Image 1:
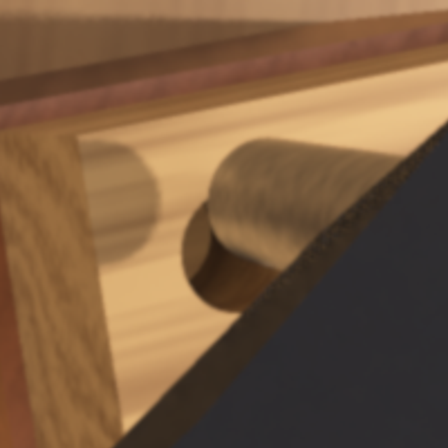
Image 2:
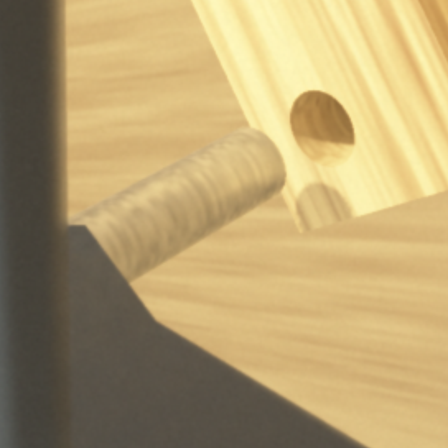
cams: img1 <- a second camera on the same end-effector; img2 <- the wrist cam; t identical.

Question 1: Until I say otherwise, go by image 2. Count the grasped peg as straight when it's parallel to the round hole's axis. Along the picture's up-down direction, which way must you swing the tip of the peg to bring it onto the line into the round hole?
Downward
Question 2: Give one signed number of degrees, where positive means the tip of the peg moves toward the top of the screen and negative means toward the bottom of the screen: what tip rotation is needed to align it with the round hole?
-2
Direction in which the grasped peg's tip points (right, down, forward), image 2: [0.73, -0.36, 0.58]
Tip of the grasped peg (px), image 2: (255, 163)
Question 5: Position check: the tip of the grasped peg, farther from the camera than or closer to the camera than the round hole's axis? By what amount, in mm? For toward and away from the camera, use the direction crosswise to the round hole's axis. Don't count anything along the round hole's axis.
Farther, 3.5 mm
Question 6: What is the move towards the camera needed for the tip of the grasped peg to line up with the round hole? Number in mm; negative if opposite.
3.5
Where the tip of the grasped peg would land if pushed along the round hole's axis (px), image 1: (227, 195)
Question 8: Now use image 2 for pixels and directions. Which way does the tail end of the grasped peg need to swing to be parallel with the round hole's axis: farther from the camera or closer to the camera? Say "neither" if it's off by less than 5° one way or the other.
neither
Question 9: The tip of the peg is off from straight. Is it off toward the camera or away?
away
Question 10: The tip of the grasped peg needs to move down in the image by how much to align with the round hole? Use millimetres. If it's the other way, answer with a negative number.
-0.1
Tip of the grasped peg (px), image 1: (266, 199)
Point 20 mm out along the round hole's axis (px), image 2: (170, 204)
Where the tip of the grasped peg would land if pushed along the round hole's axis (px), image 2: (298, 141)
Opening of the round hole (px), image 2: (321, 128)
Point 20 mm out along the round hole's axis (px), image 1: (381, 274)
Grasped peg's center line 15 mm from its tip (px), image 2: (144, 225)
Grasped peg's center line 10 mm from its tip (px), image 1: (332, 213)
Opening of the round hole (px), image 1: (240, 249)
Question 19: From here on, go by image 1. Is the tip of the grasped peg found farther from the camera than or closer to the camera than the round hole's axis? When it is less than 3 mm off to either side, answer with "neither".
neither
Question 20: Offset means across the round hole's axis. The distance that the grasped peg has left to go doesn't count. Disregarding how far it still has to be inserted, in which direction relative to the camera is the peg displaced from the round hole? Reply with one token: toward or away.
toward
